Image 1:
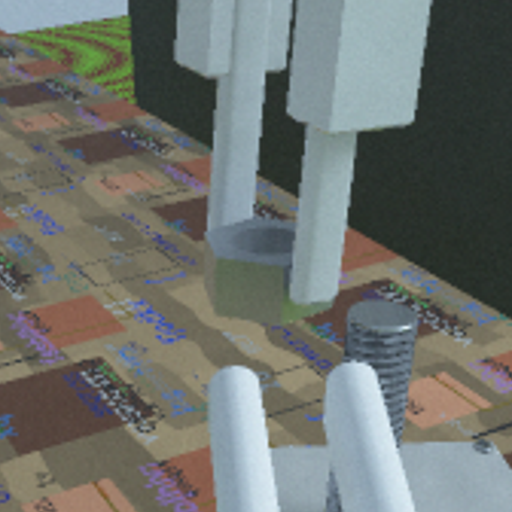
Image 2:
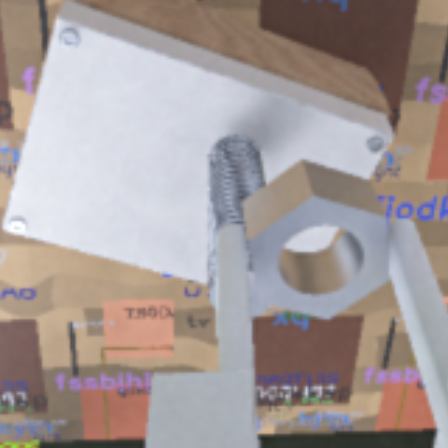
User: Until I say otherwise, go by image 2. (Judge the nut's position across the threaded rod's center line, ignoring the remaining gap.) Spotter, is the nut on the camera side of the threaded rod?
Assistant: Yes
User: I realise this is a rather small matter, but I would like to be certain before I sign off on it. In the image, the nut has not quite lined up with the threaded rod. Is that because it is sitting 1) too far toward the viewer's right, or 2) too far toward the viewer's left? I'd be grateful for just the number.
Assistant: 1
